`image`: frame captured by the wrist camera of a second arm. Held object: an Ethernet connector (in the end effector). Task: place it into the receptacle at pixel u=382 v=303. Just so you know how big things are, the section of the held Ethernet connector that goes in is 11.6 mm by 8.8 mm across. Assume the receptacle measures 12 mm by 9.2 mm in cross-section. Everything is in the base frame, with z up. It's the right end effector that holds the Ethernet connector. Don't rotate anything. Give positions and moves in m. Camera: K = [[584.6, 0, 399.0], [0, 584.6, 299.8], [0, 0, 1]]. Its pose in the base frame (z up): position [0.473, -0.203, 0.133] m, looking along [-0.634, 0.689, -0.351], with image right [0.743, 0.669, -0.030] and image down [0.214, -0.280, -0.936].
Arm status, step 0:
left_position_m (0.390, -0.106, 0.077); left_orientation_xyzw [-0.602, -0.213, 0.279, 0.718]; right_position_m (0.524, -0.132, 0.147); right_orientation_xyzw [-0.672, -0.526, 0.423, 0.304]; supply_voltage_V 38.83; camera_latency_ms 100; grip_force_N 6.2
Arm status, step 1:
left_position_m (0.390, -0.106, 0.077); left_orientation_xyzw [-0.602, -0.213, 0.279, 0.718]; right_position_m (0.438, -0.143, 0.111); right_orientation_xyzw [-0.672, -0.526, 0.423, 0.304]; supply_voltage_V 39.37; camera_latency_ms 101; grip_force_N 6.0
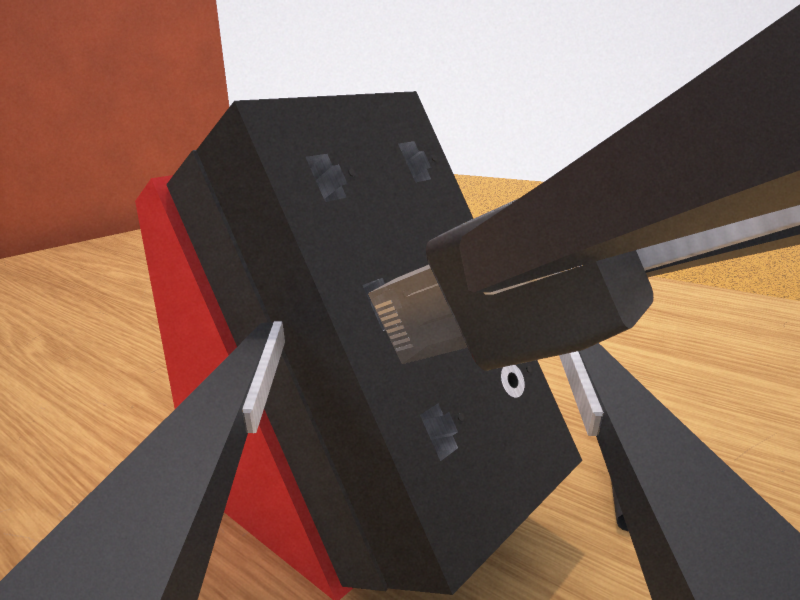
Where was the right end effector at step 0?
(0.524, -0.132, 0.147)
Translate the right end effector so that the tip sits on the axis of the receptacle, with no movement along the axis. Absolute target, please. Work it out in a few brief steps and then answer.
Now at (0.438, -0.143, 0.111)
Move by (-0.002, 0.036, 0.004)
x: 0.438 - 0.002 = 0.436
y: -0.143 + 0.036 = -0.107
z: 0.111 + 0.004 = 0.115
So: (0.436, -0.107, 0.115)
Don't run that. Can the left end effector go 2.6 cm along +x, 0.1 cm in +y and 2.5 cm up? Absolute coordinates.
(0.416, -0.105, 0.102)
